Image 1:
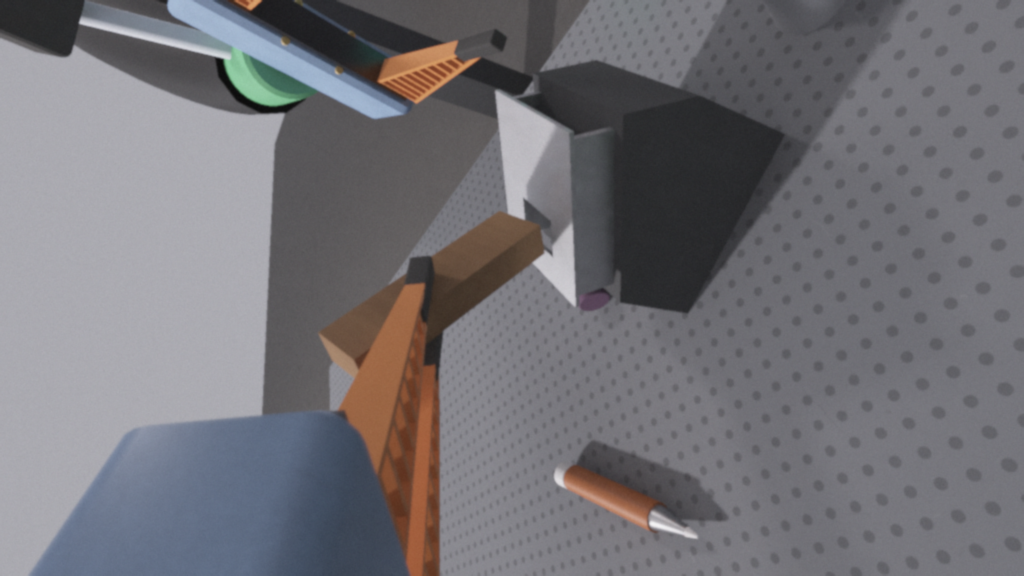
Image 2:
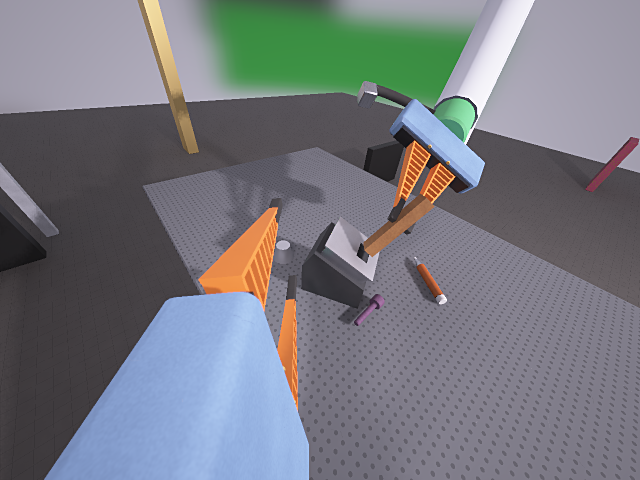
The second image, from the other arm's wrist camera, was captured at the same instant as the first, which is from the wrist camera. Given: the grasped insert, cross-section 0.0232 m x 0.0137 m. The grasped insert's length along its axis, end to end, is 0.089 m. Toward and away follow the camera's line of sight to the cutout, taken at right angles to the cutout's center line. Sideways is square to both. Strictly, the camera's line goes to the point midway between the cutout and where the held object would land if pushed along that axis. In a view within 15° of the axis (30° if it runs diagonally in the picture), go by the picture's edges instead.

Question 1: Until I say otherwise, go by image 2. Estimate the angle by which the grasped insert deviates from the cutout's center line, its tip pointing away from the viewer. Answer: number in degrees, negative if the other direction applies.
-22

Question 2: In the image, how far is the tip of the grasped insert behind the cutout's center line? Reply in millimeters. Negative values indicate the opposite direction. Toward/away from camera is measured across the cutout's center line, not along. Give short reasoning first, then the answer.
Image 2: tip at (367, 249), cutout at (363, 252)
Image 1: tip at (521, 231), cutout at (537, 226)
Let g be the gap along the axis, d the offset away from image 2's camera, and s the offset downward in image 2
s ≈ -0.1 mm
In image 2 it looks 6.0 mm out along the axis: 0.8 g + 0.6 d = 6.0
In image 1 it looks 6.8 mm out along the axis: 0.93 g - 0.22 d + 0.29 s = 6.8
Solving: g = 7.4 mm, d = 0.2 mm
=> 0.2

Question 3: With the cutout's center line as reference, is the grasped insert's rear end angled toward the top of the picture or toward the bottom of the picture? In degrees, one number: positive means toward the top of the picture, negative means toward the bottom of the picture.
2

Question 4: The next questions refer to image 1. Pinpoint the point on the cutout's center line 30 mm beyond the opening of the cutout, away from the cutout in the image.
(470, 246)

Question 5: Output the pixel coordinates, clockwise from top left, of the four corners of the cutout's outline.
(522, 196), (551, 221), (553, 258), (525, 231)

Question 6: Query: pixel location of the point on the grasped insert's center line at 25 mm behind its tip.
(478, 262)

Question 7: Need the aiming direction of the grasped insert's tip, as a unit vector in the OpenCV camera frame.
[0.69, -0.53, 0.50]

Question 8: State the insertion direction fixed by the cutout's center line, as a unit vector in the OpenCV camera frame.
[0.91, -0.29, 0.29]

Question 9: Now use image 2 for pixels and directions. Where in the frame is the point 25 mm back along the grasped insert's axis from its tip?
(383, 236)

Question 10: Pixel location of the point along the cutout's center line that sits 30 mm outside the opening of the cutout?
(379, 240)

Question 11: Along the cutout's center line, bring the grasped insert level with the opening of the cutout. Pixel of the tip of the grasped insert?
(363, 252)

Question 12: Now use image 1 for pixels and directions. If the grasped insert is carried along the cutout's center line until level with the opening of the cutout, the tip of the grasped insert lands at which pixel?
(537, 226)
